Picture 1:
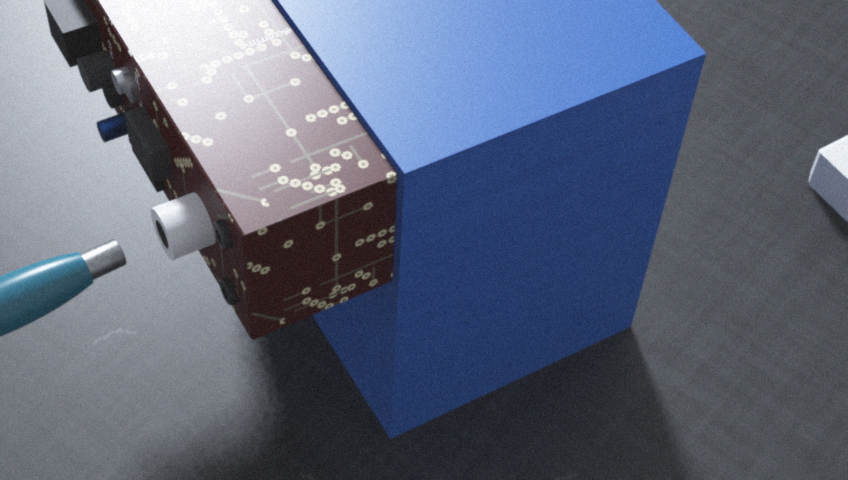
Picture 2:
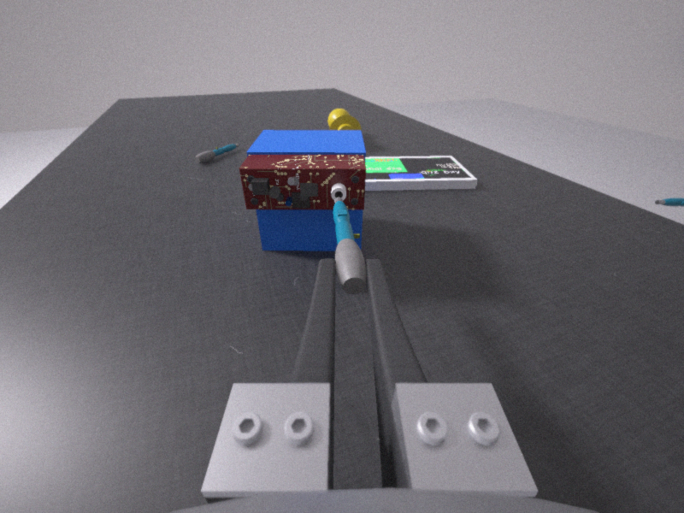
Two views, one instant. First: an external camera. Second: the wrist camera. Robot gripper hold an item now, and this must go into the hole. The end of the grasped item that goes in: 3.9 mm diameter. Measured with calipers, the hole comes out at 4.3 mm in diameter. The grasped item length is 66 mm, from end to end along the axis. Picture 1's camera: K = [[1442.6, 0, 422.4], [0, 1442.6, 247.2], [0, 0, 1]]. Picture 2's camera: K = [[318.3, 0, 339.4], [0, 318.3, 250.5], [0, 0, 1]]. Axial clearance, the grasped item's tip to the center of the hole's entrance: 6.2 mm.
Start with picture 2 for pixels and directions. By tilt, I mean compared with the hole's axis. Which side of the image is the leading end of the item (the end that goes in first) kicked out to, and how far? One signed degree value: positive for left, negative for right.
5°

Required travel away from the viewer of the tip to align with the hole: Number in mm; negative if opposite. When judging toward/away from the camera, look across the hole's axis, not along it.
0

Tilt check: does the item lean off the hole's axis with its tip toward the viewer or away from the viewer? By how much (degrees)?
0°

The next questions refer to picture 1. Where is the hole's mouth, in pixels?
(162, 234)

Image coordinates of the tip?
(120, 251)

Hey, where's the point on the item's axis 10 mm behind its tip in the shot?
(52, 282)

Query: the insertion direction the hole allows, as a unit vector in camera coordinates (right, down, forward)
[0.87, -0.36, 0.34]

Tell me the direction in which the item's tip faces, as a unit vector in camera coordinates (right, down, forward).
[0.83, -0.42, 0.38]

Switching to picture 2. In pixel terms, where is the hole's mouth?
(338, 194)

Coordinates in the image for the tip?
(338, 200)

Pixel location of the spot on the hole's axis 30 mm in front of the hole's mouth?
(338, 223)

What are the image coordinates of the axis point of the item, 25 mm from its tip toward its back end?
(343, 225)

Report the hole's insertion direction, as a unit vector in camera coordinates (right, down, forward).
[0.00, -0.57, 0.82]

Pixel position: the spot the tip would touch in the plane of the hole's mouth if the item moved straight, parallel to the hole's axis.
(338, 195)

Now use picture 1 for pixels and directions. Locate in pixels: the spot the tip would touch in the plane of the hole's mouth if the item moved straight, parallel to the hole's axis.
(162, 235)
